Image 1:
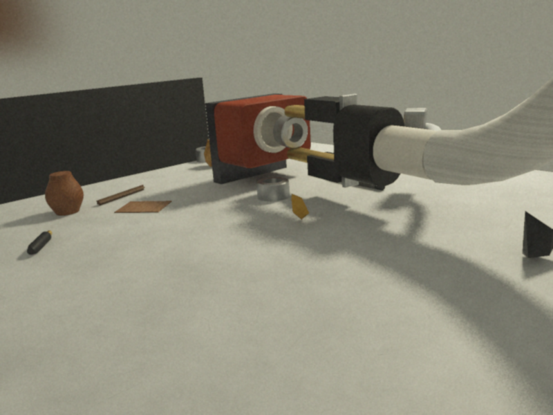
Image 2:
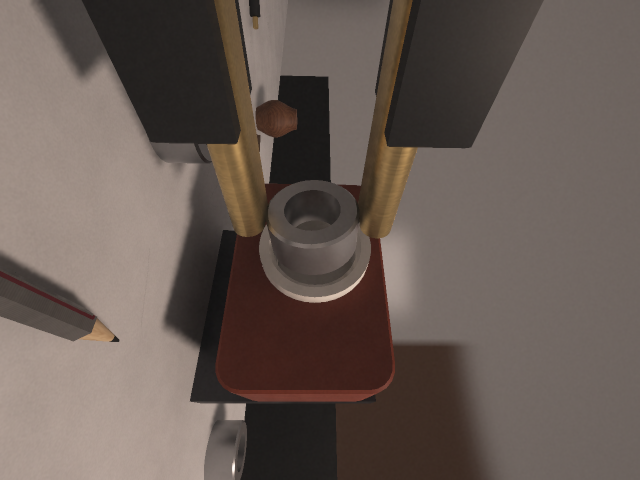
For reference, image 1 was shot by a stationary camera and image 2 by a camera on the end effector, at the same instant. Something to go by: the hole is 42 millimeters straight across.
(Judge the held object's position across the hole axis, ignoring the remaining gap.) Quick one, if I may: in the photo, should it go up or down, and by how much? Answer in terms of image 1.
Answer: Down, 0.8 mm
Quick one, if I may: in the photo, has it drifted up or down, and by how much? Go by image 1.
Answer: Up, 0.8 mm
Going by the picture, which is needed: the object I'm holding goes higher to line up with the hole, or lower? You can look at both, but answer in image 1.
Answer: lower
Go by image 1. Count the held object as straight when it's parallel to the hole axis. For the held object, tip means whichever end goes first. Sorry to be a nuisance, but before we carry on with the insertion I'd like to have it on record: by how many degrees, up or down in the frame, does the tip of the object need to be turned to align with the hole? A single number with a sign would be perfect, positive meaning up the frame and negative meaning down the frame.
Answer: -5°
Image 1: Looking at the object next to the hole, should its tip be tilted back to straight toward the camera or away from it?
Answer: Its tip should be tilted back toward the camera.
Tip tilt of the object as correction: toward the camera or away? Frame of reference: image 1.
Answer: As correction, the tip should be tilted 7° toward the camera.
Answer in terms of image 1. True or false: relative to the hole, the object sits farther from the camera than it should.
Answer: True
